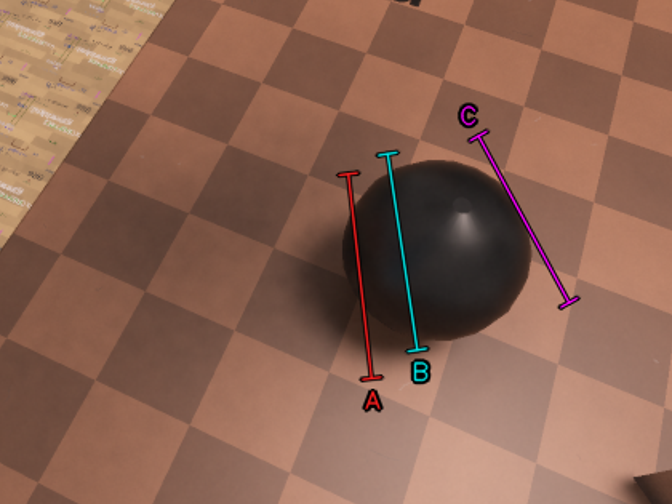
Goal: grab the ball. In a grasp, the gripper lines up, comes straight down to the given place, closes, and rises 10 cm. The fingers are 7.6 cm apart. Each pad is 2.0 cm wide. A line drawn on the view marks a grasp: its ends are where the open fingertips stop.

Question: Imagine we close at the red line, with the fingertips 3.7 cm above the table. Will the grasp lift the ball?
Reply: No.
